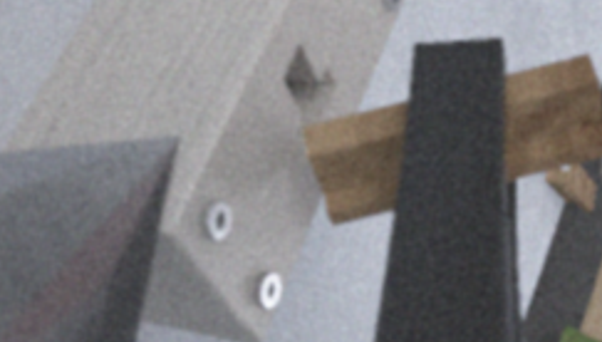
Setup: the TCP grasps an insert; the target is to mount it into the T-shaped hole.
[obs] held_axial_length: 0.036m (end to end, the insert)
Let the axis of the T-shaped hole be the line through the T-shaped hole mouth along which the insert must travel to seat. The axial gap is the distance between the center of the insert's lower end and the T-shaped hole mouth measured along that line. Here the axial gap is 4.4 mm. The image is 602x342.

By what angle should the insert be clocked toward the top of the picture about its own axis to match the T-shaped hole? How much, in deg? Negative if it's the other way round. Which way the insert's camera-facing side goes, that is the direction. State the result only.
0
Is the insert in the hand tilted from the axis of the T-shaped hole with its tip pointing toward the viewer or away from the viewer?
Toward
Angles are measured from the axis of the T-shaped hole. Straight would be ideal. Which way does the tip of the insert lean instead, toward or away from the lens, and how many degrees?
Toward the lens, 20°
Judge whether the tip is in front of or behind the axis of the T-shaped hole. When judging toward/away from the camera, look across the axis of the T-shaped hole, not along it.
In front
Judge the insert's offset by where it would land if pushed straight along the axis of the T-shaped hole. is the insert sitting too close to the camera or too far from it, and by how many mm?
too close to the camera, 3.9 mm
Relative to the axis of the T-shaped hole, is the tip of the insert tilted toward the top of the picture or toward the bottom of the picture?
Down
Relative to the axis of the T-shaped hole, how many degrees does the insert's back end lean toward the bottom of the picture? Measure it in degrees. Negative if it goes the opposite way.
-19
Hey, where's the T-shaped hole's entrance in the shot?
[307, 90]
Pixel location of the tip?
[316, 168]
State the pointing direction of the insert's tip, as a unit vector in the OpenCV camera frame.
[-0.97, 0.25, 0.01]
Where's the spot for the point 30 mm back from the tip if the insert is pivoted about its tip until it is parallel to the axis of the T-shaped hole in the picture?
[549, 192]
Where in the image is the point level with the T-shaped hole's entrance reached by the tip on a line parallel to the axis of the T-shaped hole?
[285, 165]
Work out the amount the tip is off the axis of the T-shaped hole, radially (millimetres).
10.5 mm
